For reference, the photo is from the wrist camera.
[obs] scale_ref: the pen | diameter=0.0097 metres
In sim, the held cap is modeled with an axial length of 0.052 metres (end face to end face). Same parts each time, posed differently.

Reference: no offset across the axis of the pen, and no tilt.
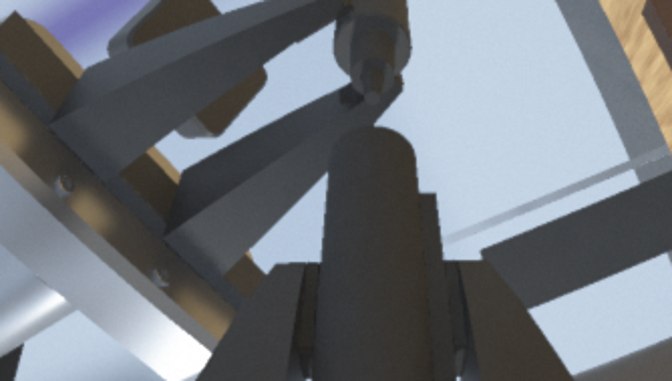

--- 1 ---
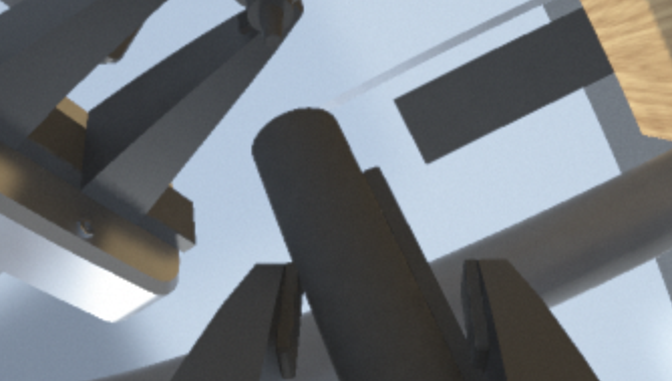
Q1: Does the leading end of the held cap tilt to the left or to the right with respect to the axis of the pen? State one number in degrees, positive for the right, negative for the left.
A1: -13
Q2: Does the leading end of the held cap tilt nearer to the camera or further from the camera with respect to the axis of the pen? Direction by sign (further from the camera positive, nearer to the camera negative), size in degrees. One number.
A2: -3
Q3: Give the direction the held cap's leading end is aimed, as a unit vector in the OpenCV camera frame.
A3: [-0.37, -0.79, 0.48]
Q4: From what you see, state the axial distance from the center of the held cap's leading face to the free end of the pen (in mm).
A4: 25.3 mm
